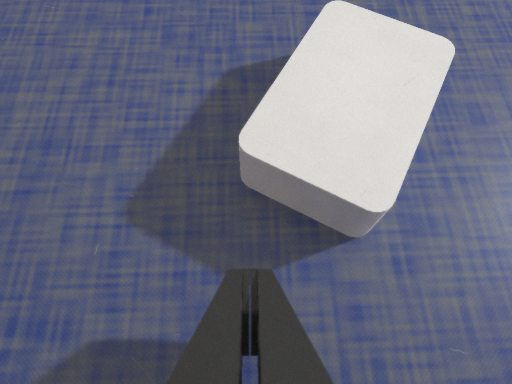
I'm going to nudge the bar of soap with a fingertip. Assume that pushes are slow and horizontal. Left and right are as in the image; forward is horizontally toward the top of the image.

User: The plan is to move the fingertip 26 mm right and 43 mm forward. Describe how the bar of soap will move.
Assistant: It slides along with almost no turn.

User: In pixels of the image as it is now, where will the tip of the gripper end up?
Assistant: [320, 172]
